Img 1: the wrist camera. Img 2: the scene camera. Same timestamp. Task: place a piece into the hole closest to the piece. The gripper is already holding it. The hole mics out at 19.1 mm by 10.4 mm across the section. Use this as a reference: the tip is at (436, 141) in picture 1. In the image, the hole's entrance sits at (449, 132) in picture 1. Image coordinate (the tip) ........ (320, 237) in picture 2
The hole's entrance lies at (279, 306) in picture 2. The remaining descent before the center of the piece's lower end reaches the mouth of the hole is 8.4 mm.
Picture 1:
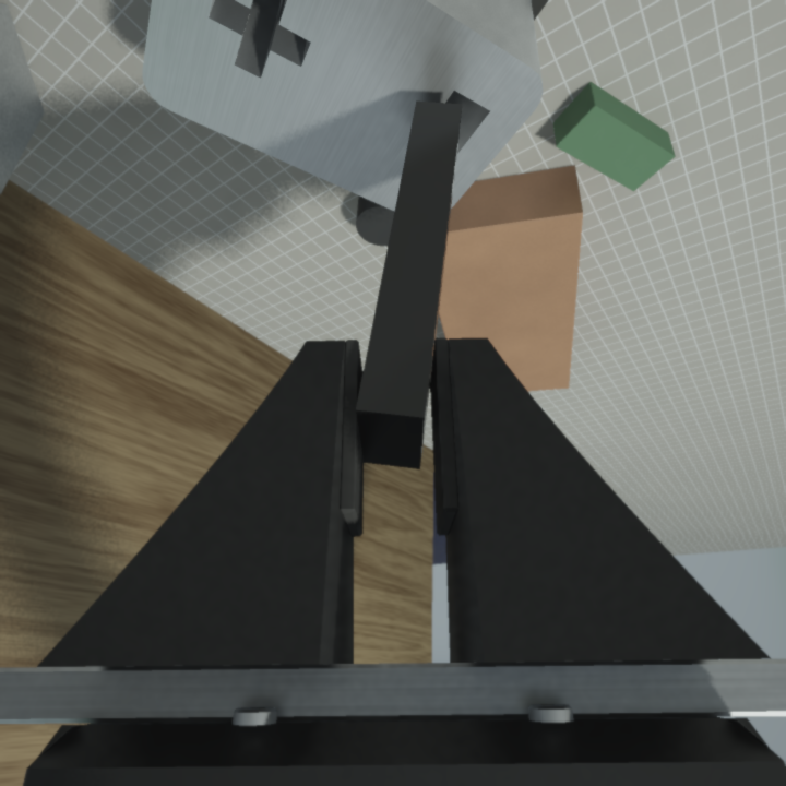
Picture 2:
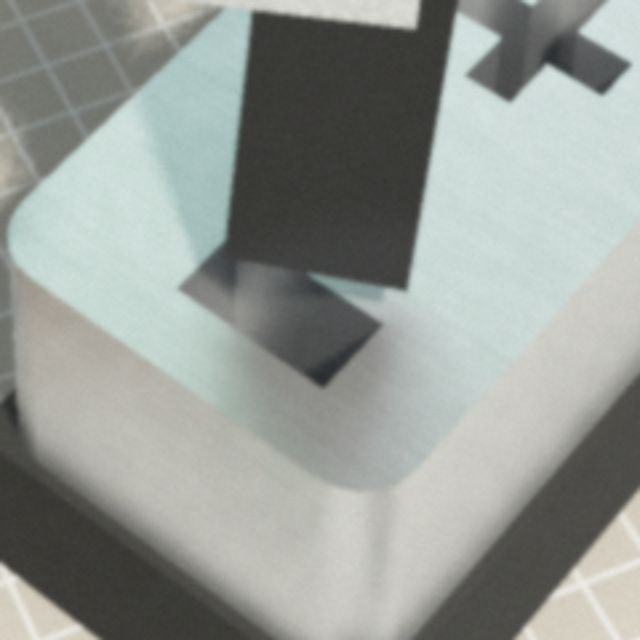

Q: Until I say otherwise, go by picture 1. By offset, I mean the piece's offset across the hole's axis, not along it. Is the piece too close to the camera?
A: Yes.

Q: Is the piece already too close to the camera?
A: Yes

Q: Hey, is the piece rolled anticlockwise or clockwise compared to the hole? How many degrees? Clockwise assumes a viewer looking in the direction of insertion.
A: anticlockwise, 29.3°

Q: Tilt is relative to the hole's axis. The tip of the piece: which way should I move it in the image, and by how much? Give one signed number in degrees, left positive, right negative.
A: 5.0°

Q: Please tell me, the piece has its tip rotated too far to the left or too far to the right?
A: Too far to the right.

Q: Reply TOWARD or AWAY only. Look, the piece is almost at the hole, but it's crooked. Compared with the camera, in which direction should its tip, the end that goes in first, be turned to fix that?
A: TOWARD
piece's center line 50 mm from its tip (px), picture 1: (411, 305)
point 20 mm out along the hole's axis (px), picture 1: (450, 189)
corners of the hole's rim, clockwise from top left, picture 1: (454, 90), (490, 111), (445, 169), (412, 152)
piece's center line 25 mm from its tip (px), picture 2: (345, 68)
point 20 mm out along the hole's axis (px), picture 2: (283, 189)
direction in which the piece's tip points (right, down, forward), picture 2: [0.00, 0.78, 0.63]
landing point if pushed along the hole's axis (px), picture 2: (318, 285)
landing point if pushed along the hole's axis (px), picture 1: (436, 118)
